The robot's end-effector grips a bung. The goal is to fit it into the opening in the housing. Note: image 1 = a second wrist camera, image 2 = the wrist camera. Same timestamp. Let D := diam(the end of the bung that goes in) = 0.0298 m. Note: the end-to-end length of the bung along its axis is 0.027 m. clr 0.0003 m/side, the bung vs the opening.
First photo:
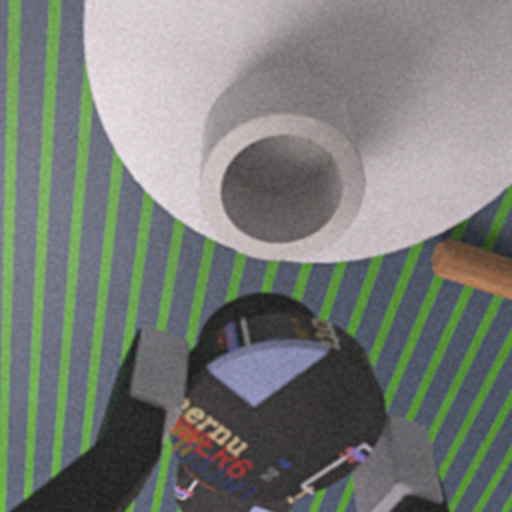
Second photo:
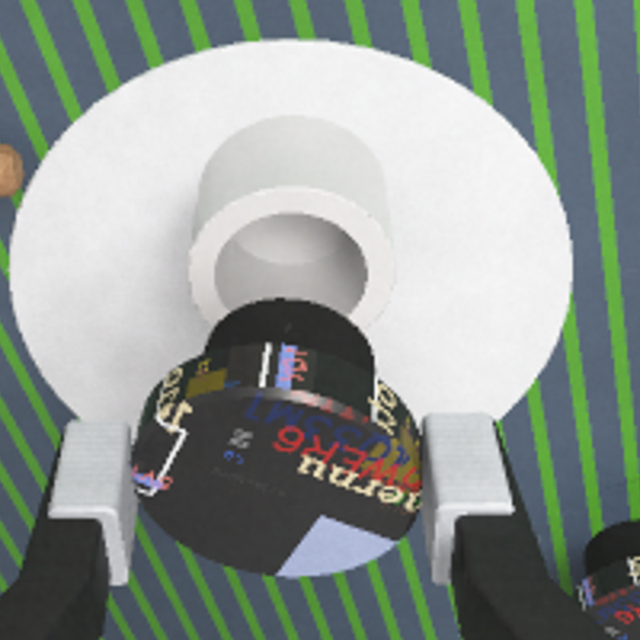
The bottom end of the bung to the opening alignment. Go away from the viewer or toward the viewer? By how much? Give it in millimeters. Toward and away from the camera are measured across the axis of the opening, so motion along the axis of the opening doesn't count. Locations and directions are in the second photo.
away, 15 mm

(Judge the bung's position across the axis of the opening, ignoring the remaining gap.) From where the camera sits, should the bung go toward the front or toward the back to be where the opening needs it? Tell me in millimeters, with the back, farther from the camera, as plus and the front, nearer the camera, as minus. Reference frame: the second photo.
+15 mm

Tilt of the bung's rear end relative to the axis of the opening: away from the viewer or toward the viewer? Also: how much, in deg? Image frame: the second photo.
away, 4.0°

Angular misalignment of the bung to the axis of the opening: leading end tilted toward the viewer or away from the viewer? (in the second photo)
toward

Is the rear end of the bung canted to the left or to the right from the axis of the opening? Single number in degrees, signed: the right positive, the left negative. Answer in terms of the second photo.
-4.6
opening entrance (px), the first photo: (281, 191)
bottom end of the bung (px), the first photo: (259, 344)
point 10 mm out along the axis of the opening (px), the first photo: (283, 211)
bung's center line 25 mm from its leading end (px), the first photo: (276, 421)
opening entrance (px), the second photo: (290, 277)
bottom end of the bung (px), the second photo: (288, 362)
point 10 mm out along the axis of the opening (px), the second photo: (289, 307)
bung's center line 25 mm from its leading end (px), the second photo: (272, 481)
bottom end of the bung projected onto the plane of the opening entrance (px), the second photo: (290, 214)
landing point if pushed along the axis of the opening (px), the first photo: (254, 237)
